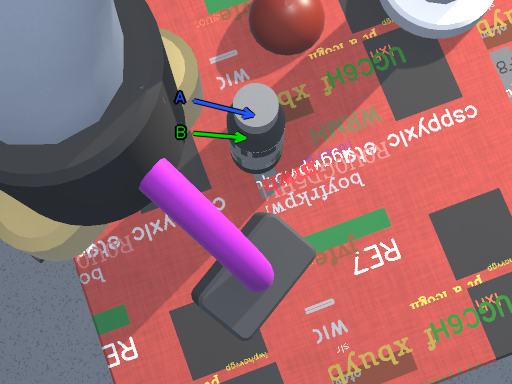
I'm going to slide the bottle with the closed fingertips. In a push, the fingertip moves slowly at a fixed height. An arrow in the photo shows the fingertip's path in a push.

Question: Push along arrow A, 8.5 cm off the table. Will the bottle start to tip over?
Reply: Yes
